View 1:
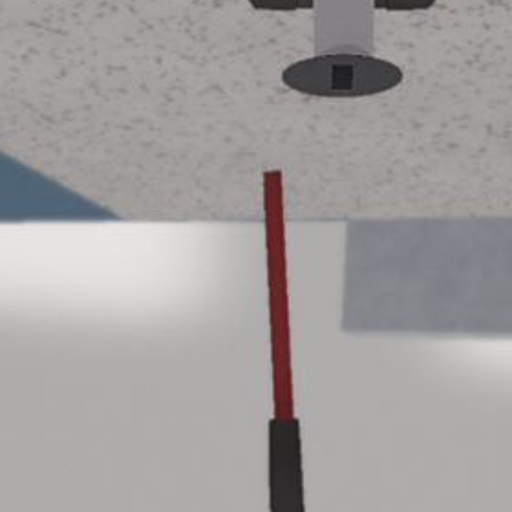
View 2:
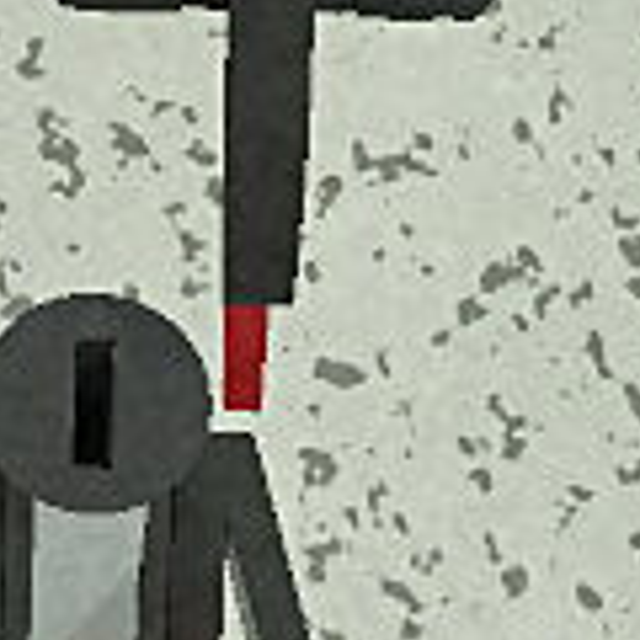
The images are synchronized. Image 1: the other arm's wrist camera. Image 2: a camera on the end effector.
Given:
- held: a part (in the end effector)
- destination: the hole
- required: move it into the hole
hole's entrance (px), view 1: (342, 77)
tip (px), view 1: (272, 173)
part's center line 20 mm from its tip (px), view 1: (281, 357)
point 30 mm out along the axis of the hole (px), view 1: (342, 344)
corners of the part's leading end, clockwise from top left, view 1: (262, 171), (281, 170), (282, 175), (263, 176)
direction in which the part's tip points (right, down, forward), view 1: [-0.05, -1.00, 0.08]
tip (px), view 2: (241, 368)
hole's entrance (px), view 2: (94, 402)
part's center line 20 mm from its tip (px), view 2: (253, 192)
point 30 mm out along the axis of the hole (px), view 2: (113, 157)
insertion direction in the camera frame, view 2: [-0.07, 0.23, 0.97]
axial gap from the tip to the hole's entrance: 12 mm
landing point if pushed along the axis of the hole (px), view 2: (225, 449)
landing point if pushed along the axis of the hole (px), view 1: (273, 69)
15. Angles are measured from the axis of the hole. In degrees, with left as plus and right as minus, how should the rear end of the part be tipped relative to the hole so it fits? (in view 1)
+3°
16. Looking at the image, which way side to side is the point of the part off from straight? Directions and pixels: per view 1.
Left
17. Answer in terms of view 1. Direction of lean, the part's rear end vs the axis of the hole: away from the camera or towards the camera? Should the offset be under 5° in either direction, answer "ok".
ok
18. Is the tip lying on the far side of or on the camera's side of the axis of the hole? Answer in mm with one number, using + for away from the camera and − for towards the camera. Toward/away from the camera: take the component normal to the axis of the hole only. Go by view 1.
-2
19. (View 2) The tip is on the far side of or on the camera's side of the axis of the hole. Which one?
camera's side
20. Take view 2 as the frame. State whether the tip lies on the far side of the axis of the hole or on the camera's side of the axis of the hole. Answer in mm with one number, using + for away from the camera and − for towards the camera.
-2
